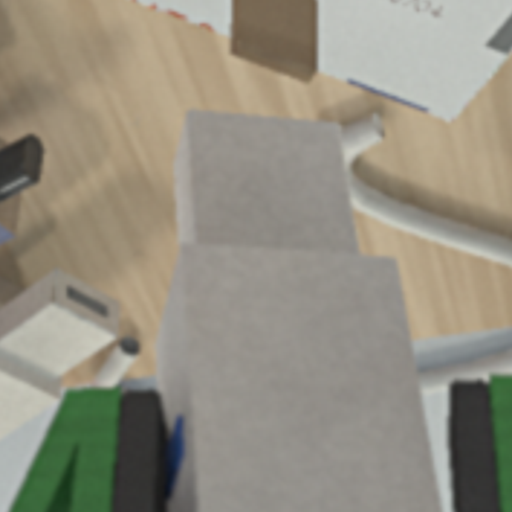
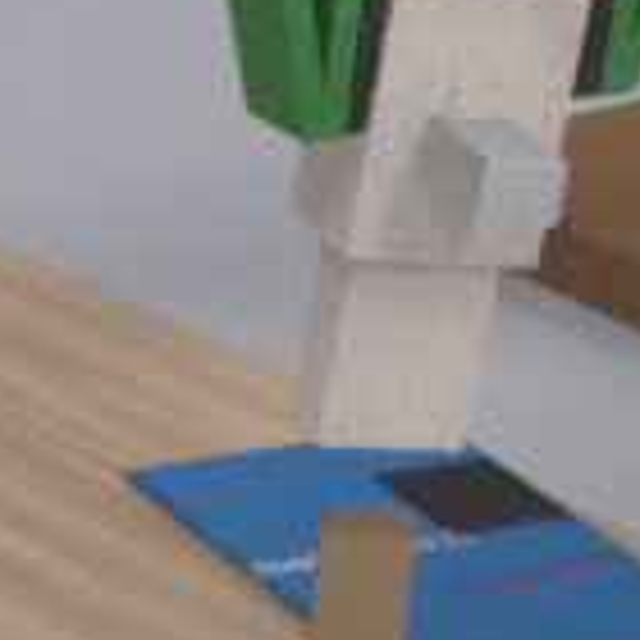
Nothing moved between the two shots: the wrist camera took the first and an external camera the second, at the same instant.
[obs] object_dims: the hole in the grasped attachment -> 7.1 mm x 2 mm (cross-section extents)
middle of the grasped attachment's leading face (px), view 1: x=255, y=143
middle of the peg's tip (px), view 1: x=274, y=66
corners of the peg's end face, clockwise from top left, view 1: x=241, y=49, x=311, y=76, x=306, y=82, x=236, y=56
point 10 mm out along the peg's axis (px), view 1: x=272, y=165
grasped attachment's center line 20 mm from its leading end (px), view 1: x=280, y=365
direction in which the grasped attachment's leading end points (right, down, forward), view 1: [-0.10, -0.75, 0.66]
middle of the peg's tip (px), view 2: x=369, y=511
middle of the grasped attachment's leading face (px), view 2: x=374, y=434
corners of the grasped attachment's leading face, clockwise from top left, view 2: x=285, y=416, x=430, y=421, x=464, y=453, x=317, y=448
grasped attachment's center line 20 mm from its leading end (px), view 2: x=426, y=165
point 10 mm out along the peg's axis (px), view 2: x=385, y=383
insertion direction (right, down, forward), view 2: [-0.07, 0.91, 0.40]
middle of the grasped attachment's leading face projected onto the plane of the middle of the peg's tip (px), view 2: x=364, y=520
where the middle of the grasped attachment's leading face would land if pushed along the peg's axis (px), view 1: x=257, y=77
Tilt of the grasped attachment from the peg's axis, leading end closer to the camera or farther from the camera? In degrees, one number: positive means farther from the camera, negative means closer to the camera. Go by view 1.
1
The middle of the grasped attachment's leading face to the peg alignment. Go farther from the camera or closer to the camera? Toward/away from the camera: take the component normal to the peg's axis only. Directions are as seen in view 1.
closer
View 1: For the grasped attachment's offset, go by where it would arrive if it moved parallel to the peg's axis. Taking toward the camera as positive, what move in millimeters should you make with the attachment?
1.2 mm
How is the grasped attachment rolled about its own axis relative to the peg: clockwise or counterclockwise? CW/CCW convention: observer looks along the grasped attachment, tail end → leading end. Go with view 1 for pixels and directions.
counterclockwise
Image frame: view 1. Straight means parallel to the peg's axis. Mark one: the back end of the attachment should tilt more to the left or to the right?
left
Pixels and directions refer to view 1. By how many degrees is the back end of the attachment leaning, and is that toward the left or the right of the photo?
6°, toward the right.
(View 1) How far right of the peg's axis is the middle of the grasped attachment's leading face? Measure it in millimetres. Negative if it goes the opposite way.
-1.3
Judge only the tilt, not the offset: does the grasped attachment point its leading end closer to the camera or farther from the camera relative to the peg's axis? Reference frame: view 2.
closer
